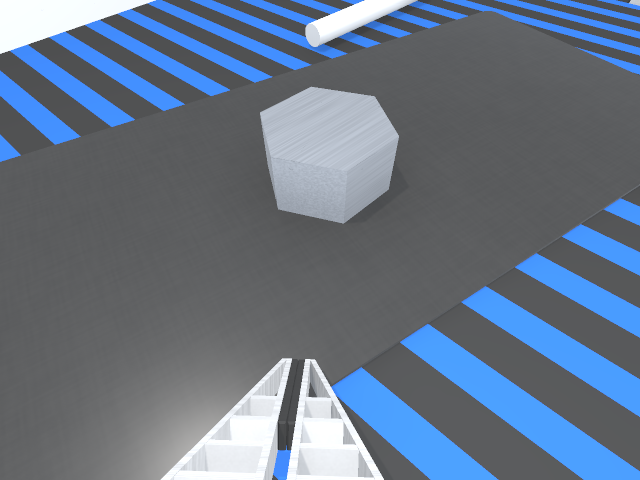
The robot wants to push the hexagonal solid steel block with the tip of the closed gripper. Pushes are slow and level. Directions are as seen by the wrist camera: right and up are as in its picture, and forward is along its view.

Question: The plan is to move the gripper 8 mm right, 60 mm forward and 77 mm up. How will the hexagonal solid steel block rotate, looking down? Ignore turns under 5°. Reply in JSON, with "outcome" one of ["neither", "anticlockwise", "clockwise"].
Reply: {"outcome": "neither"}

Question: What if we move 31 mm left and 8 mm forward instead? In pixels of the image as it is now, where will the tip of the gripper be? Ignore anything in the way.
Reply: [218, 362]
